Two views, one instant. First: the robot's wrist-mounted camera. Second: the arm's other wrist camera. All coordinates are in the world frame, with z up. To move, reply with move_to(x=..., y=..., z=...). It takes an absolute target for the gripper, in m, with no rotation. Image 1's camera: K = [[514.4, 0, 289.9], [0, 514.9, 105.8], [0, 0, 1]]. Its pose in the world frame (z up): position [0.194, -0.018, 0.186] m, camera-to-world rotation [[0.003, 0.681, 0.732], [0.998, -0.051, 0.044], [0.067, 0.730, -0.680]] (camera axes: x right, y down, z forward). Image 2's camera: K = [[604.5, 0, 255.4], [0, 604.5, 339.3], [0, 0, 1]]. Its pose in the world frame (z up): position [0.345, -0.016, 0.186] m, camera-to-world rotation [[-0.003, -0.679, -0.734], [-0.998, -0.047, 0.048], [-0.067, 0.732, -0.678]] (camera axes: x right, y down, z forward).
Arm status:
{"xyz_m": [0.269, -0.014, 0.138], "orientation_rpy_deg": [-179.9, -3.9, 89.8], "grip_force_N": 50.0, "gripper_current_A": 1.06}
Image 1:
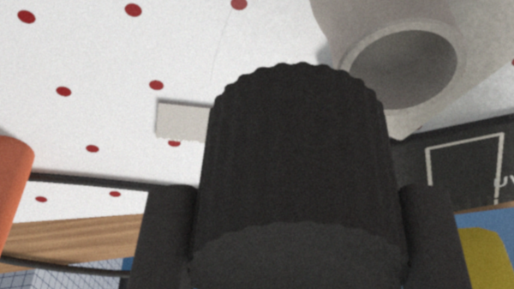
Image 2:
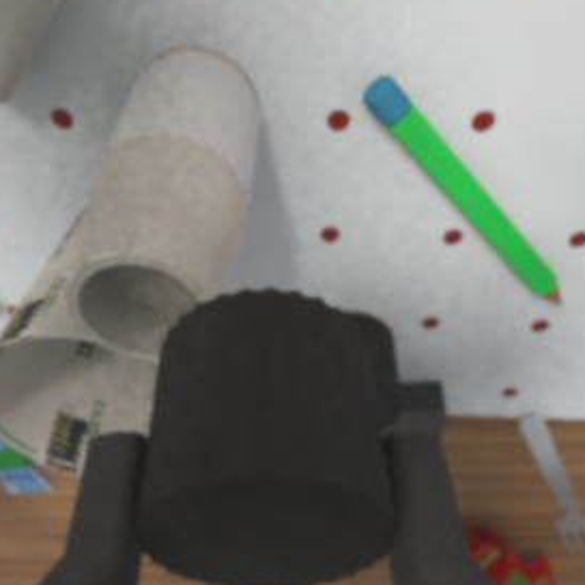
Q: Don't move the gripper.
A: move_to(x=0.269, y=-0.014, z=0.138)
